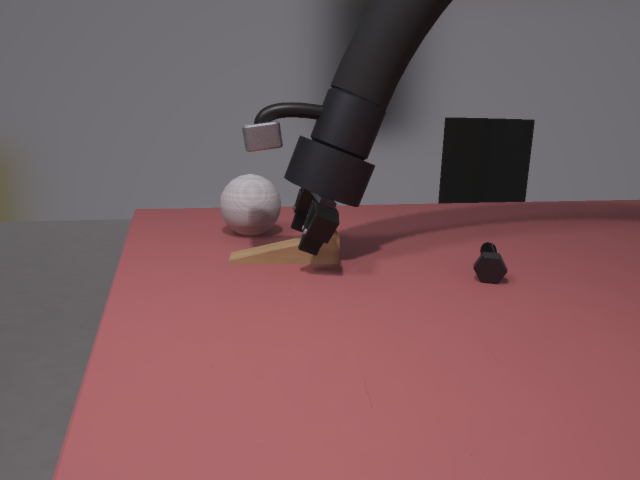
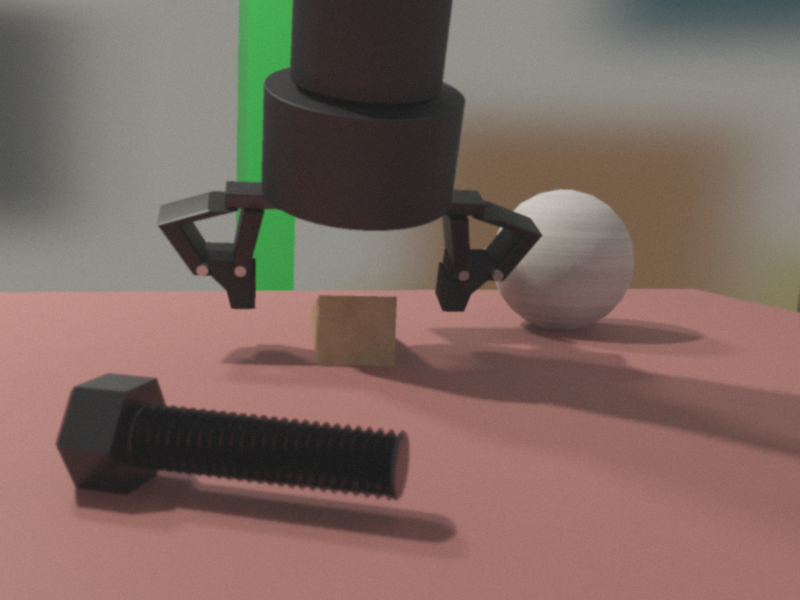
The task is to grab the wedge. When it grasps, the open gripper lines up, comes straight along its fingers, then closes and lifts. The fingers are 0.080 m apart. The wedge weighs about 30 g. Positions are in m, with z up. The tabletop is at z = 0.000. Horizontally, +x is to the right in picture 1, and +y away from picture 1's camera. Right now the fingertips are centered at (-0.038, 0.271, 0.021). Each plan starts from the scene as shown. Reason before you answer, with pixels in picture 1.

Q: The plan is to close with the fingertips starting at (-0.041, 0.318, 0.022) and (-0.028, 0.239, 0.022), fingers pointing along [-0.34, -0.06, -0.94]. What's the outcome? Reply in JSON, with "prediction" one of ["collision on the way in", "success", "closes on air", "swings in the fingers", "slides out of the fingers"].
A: Open fingertips: (301, 228) and (313, 246)
Their height above the table: 0.022 m
Way in: clear.
The fingers overlap it by 0.005 m from their tips.
Width at the pads: 0.030 m
Once gripped, the pads press on it head-on.
Weight: about 30 g
Center of mass: (298, 250)
The pads can hold that.
Answer: {"prediction": "success"}

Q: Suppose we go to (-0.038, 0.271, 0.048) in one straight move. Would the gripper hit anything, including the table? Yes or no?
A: Path of the gripper's tip: (302, 239) to (303, 212)
Height above the table: 0.021 m to 0.048 m
Nothing is in the way.
Answer: No
